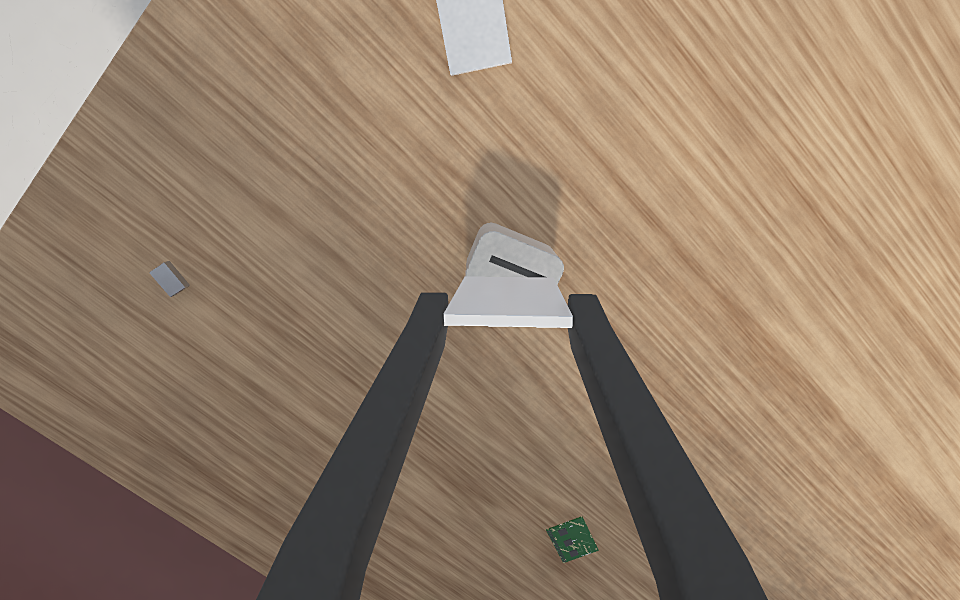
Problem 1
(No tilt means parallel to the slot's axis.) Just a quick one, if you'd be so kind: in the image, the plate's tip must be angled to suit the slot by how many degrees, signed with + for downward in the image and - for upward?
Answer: -5°

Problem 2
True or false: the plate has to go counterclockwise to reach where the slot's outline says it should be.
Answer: False.

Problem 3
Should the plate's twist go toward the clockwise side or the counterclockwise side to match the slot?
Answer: clockwise

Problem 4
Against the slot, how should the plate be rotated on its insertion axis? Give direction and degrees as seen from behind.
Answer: Clockwise 22°

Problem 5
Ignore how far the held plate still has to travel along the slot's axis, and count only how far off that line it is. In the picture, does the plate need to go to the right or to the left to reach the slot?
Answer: It needs to go to the right.

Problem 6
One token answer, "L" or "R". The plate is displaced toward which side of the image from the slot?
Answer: L

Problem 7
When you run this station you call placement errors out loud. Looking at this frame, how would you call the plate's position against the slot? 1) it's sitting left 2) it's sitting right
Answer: 1

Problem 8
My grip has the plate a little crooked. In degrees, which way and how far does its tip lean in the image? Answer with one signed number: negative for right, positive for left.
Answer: -5°

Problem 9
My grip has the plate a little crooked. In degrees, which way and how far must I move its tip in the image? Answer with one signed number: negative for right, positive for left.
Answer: 5°

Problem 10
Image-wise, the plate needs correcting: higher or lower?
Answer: Lower
